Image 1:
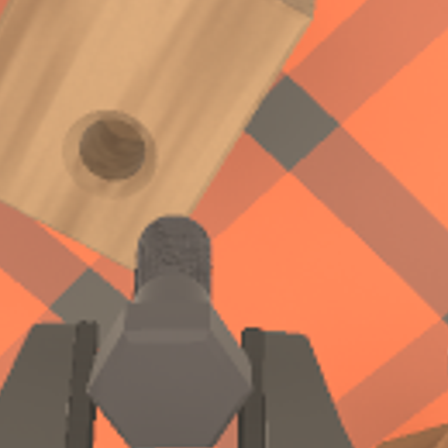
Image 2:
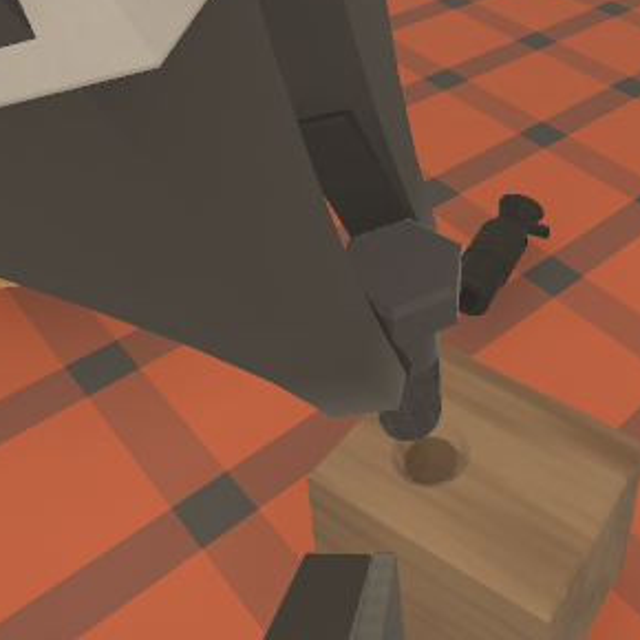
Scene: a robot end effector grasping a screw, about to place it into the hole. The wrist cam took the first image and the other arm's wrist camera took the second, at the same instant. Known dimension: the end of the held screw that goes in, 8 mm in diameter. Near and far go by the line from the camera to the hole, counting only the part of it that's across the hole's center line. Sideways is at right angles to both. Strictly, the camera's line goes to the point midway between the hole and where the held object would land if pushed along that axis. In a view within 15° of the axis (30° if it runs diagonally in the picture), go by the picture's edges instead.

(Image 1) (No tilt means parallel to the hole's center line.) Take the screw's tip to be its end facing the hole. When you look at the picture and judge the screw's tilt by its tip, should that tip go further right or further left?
The tip should go further right.
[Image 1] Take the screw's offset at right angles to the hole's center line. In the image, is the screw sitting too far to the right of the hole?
Yes
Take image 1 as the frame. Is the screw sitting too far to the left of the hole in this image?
No
